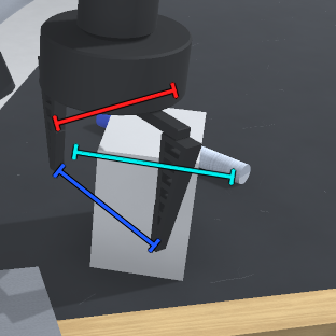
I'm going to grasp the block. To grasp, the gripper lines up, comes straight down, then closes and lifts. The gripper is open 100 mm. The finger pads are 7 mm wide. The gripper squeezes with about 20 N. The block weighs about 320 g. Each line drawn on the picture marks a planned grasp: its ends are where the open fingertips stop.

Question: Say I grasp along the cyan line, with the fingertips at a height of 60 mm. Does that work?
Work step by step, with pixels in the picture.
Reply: Open fingertips: [75, 151] and [232, 176]
Way in: clear.
The fingers overlap it by 23 mm from their tips.
Width at the pads: 58 mm
Once gripped, the pads press on it head-on.
Weight: about 320 g
Center of mass: [148, 188], 1 mm horizontally from the middle of where it's gripped
The pads can hold that.
Answer: Yes.
